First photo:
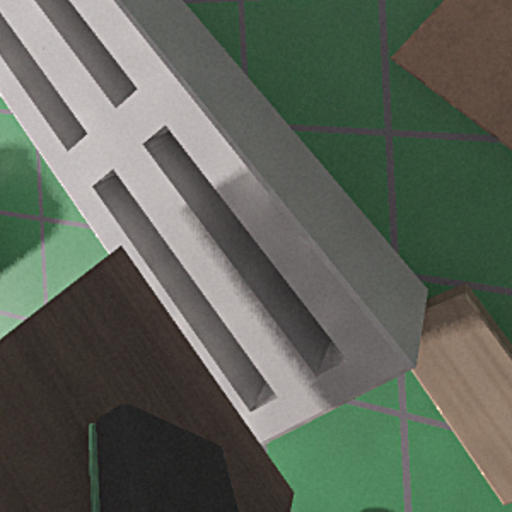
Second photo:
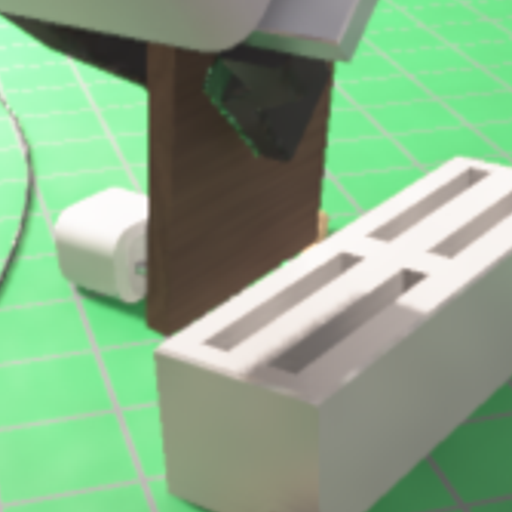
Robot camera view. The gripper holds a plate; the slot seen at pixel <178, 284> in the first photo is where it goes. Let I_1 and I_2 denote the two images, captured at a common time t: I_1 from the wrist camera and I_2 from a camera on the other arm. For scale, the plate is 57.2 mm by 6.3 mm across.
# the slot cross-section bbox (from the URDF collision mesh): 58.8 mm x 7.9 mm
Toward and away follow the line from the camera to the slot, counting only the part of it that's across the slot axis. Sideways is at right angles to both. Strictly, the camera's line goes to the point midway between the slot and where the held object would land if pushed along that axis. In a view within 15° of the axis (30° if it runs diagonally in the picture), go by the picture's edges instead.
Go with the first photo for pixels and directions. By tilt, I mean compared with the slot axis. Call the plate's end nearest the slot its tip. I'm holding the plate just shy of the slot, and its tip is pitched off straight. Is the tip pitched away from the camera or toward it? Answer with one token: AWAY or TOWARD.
AWAY

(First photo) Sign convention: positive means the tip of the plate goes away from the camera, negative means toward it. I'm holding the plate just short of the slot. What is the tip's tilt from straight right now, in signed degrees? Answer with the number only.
7

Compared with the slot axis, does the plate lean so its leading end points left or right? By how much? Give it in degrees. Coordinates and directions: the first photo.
left, 2 degrees

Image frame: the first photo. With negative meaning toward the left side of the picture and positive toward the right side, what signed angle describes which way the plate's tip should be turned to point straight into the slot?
+2°

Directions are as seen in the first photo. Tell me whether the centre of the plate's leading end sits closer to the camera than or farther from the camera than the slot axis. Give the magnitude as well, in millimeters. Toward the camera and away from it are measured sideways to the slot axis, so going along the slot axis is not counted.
farther, 7 mm

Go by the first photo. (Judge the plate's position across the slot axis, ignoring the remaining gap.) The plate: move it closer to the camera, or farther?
Closer

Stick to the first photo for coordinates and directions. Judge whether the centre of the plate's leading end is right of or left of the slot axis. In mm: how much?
right, 13 mm
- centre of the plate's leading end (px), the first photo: (191, 367)
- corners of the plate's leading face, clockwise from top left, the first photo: (102, 259), (121, 244), (294, 491), (270, 505)
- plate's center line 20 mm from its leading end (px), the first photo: (164, 413)
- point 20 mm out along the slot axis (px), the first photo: (141, 321)
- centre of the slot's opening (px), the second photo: (288, 297)
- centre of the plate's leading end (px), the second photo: (236, 283)
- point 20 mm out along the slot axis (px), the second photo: (286, 217)
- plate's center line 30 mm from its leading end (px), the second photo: (244, 159)
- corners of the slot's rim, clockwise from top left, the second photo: (199, 343), (341, 250), (367, 257), (227, 352)
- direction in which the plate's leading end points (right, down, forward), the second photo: [-0.10, 0.75, 0.65]
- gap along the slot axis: 8 mm
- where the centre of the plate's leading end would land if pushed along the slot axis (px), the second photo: (238, 316)
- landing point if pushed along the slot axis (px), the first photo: (204, 349)

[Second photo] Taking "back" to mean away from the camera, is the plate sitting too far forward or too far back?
too far forward

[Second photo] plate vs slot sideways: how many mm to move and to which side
12 mm, right

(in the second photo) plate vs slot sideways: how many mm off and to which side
12 mm, left
